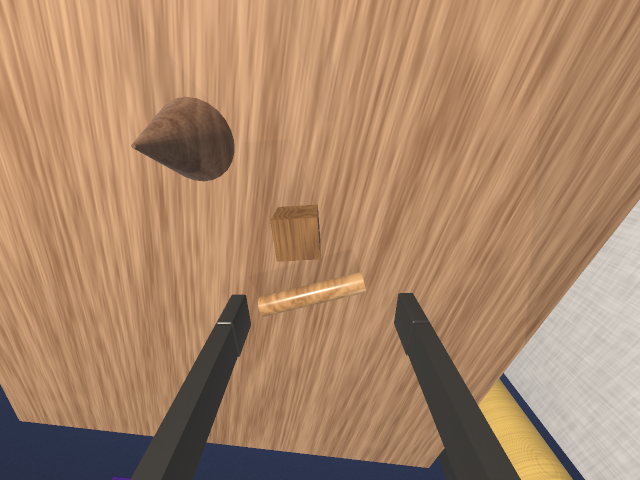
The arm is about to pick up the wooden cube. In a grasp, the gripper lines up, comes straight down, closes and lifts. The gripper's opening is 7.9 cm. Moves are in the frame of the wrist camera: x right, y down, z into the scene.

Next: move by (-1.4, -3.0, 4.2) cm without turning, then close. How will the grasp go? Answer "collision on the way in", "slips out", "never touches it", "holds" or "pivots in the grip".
holds

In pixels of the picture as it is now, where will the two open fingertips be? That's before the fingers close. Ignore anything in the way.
(247, 251) and (357, 250)
